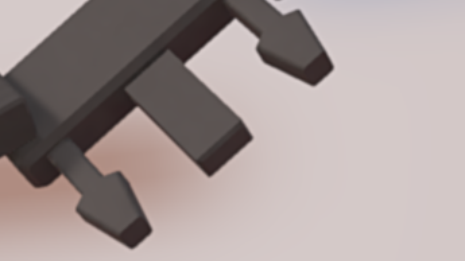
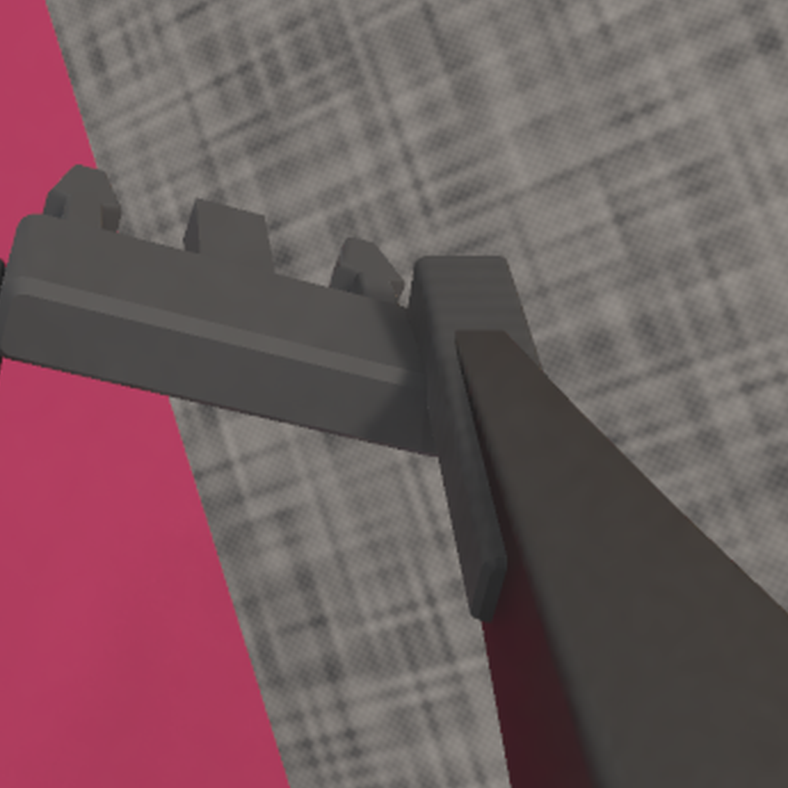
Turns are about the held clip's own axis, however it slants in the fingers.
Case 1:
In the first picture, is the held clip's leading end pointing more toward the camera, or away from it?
toward

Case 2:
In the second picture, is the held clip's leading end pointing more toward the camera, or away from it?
away

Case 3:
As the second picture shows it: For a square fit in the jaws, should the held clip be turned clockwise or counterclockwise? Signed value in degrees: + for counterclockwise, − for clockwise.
+17

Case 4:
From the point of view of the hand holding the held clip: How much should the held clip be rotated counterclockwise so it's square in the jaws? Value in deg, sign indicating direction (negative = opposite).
+17

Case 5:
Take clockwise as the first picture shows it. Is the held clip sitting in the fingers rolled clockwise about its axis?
no
